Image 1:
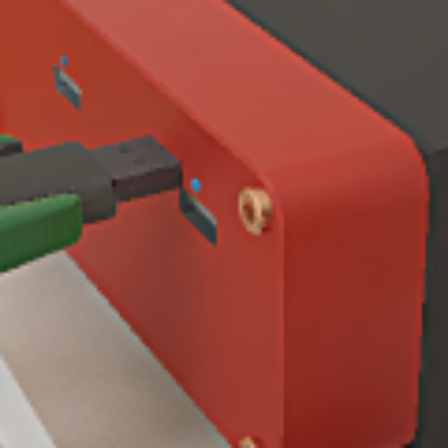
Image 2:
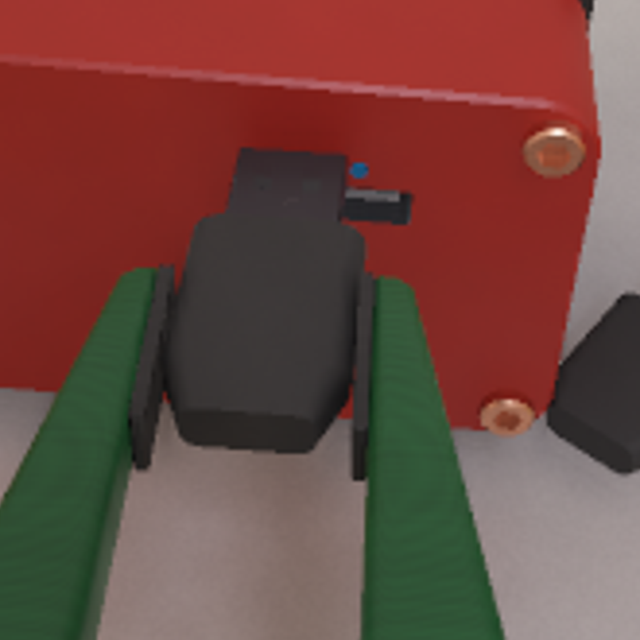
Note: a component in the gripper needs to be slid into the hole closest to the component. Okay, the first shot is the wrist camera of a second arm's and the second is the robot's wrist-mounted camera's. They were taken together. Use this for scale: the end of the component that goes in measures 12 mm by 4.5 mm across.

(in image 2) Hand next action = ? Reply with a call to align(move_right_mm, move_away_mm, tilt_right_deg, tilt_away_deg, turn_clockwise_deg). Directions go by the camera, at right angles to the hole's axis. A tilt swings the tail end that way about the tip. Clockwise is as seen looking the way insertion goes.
align(7.5, 6.3, 1, -1, 3)
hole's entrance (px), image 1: (197, 215)
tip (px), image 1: (167, 160)
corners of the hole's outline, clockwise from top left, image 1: (179, 183), (215, 218), (216, 247), (180, 212)
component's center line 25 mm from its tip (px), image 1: (17, 197)
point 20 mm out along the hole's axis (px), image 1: (78, 245)
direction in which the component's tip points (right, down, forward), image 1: [0.94, -0.23, 0.26]
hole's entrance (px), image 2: (356, 204)
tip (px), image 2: (293, 164)
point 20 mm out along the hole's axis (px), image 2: (344, 338)
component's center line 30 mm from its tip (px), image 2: (255, 379)
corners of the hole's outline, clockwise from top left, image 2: (302, 182), (413, 192), (409, 225), (300, 216)
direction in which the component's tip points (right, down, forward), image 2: [0.09, -0.57, 0.82]
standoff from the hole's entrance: 1.6 mm
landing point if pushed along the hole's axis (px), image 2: (295, 155)
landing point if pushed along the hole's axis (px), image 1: (176, 158)
